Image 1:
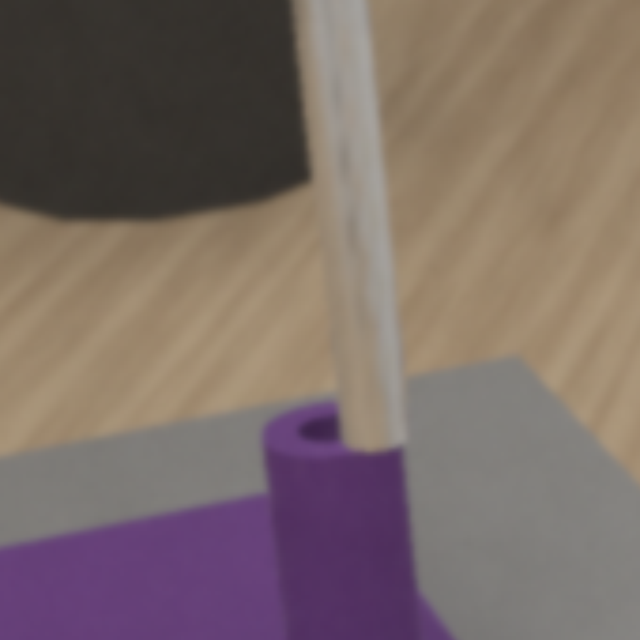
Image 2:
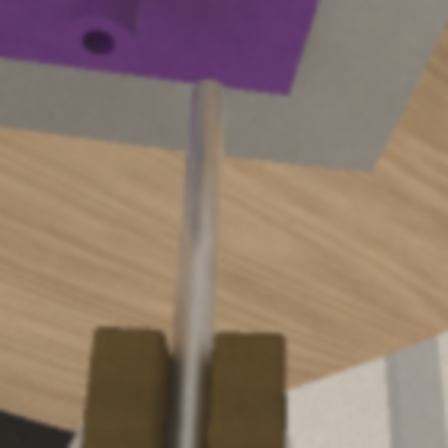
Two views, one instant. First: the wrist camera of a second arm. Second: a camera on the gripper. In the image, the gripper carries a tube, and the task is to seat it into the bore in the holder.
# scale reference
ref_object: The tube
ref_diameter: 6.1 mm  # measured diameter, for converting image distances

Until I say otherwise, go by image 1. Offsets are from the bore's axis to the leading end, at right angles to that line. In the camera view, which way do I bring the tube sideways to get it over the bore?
To the left
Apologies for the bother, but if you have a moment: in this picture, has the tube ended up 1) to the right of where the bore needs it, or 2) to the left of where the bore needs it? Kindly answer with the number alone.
1
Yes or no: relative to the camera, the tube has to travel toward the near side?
No
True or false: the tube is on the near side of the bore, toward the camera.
True
